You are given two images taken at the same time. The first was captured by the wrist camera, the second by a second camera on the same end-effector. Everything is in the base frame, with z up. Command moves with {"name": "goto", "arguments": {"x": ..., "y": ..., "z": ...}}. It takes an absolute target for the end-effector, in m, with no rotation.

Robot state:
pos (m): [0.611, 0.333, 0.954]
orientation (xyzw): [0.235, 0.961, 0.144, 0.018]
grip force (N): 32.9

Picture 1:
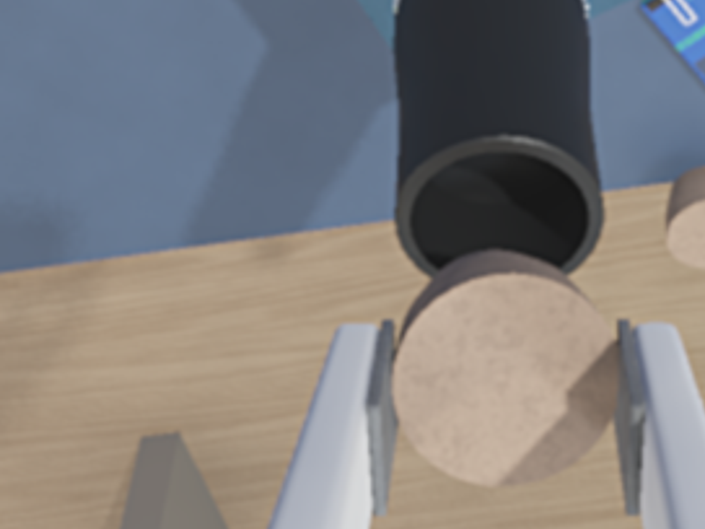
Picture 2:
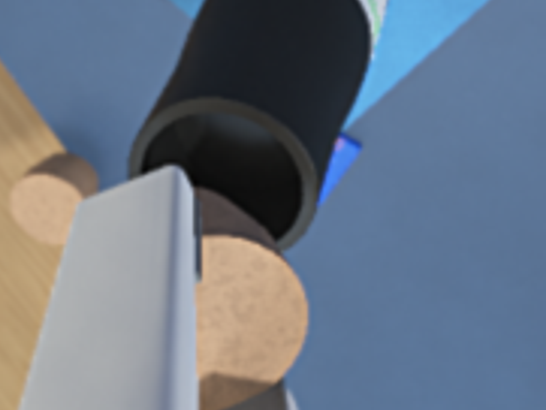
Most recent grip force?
32.9 N
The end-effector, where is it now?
[0.611, 0.333, 0.954]
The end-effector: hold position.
{"name": "goto", "arguments": {"x": 0.611, "y": 0.333, "z": 0.954}}
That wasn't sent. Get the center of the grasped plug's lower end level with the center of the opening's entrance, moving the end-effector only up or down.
{"name": "goto", "arguments": {"x": 0.611, "y": 0.333, "z": 0.930}}
